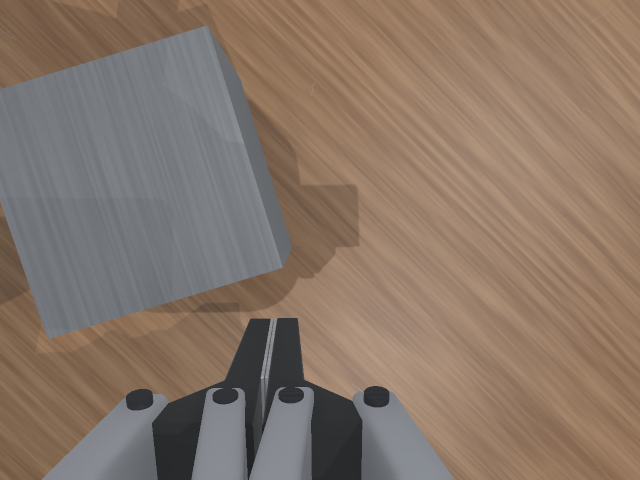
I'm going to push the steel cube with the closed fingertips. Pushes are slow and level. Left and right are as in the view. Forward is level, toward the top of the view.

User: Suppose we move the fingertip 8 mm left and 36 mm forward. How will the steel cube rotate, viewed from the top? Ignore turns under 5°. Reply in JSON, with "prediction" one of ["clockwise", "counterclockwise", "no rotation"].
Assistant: {"prediction": "counterclockwise"}

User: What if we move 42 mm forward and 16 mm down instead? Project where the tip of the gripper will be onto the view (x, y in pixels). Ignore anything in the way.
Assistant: (277, 181)

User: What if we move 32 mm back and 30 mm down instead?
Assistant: (282, 423)
